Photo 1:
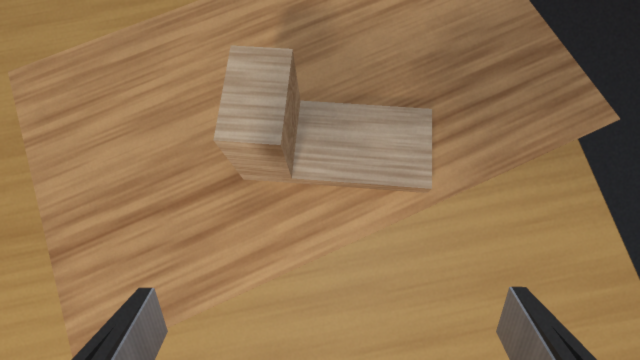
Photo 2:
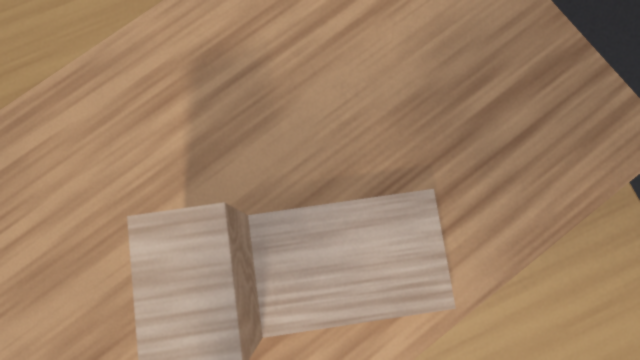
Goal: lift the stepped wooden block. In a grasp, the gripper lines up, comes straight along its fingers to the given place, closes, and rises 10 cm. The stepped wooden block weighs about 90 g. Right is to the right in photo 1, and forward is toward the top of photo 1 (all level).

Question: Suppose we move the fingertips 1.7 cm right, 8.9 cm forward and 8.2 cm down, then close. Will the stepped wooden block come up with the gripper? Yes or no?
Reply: No
